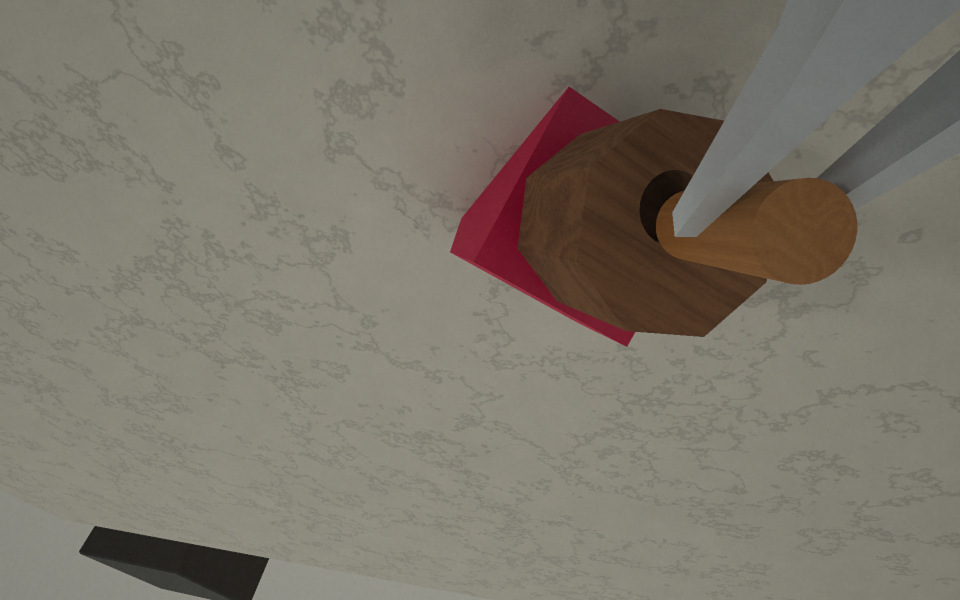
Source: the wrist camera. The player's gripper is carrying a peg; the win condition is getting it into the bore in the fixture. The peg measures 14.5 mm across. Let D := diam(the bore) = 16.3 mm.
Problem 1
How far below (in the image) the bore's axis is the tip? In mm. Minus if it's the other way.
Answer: 3
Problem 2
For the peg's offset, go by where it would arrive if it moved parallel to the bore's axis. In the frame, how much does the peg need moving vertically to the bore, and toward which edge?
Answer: 3 mm, toward the top edge
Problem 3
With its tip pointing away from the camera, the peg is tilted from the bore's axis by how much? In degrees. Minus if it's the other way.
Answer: 13
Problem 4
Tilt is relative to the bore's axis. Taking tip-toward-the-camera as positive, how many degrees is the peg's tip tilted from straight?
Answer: -13 degrees
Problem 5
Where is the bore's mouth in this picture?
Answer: (673, 208)
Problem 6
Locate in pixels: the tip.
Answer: (690, 225)
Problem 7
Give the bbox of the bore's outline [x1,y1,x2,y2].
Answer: [639, 170, 706, 245]
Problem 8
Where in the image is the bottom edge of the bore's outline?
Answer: (670, 245)
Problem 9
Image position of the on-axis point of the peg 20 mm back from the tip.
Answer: (734, 227)
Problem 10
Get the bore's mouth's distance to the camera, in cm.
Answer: 13.1 cm
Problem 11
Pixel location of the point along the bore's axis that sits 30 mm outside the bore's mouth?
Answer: (774, 207)
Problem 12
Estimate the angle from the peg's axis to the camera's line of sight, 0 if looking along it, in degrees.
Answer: 21
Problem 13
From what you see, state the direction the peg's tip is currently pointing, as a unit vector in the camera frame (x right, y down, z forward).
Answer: [-0.01, -0.15, 0.99]
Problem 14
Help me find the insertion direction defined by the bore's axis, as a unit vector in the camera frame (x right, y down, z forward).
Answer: [-0.23, -0.15, 0.96]
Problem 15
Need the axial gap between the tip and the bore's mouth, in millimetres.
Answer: 7
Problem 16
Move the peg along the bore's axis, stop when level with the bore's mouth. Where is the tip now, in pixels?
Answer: (672, 224)
